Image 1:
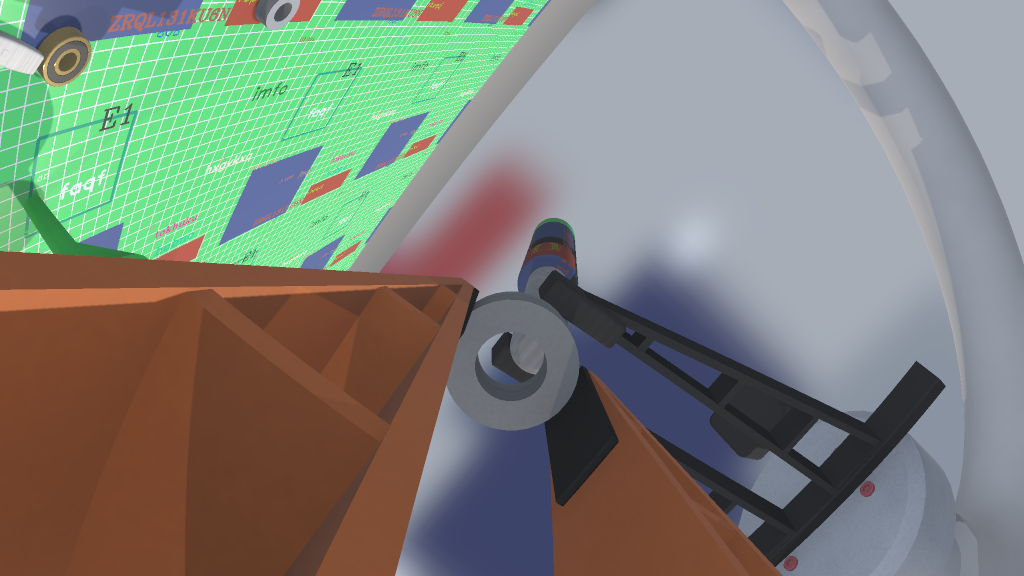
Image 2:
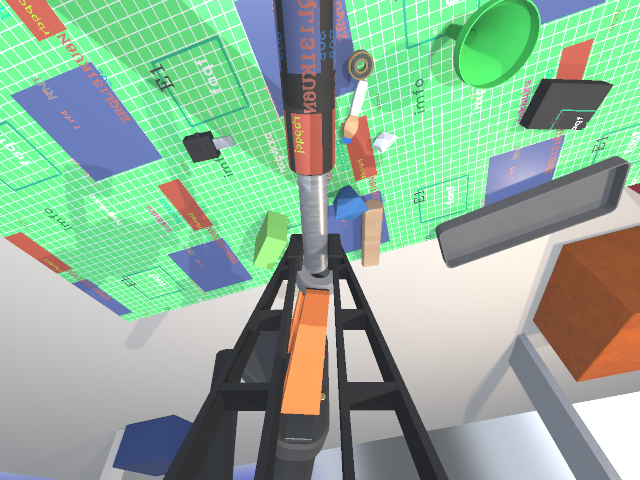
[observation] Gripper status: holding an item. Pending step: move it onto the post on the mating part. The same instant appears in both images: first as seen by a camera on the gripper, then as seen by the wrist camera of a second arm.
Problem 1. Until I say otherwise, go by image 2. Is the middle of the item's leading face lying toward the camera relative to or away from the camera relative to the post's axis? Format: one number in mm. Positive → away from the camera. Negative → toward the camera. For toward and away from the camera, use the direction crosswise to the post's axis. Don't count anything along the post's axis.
5.4
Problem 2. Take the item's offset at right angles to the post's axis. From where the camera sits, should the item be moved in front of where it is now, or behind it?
in front
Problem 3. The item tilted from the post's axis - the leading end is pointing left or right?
Right
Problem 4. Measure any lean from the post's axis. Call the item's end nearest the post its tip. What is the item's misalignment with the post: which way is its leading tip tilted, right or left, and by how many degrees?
Right, 8 degrees
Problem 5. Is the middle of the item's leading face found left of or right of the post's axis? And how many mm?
Right, 1.3 mm
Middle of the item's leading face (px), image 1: [511, 353]
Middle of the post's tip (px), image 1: [538, 351]
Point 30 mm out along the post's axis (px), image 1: [529, 414]
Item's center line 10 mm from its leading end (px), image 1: [511, 366]
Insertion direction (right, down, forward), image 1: [0.09, -0.24, 0.97]
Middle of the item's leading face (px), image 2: [318, 269]
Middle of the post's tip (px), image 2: [316, 266]
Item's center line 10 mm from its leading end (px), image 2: [316, 281]
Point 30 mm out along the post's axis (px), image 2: [317, 302]
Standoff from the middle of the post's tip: 7.8 mm
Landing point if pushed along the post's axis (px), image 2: [318, 259]
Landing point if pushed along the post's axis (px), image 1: [514, 340]
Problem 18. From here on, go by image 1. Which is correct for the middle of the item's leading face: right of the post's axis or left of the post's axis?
Left
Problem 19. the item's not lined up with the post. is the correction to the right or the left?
to the right
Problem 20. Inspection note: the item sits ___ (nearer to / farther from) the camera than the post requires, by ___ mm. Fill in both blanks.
Nearer to, 1.4 mm
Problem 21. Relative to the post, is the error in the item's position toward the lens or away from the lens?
Toward the lens
